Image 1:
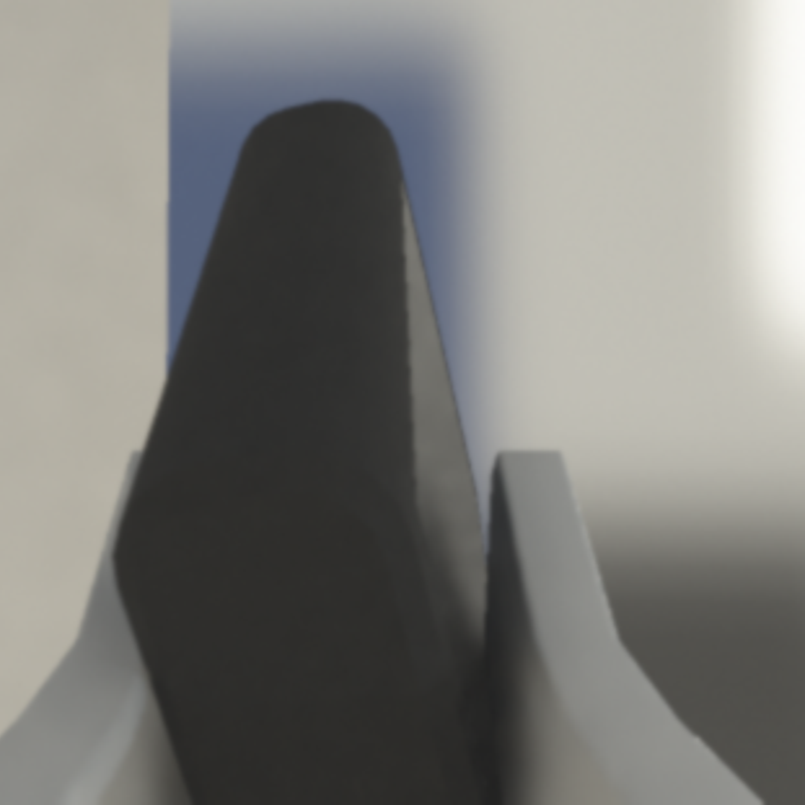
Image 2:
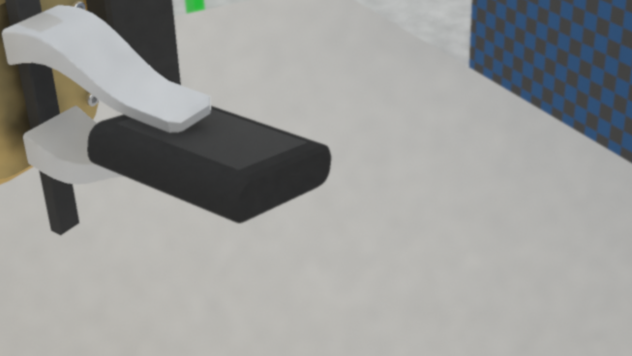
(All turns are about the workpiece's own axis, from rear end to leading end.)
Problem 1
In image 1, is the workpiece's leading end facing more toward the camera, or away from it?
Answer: Away

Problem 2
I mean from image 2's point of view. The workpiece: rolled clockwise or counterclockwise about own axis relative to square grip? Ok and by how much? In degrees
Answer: Clockwise, 13°

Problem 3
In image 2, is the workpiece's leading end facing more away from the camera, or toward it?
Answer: Toward

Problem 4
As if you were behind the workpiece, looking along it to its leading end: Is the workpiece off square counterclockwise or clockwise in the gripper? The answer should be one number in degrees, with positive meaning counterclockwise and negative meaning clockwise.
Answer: 13
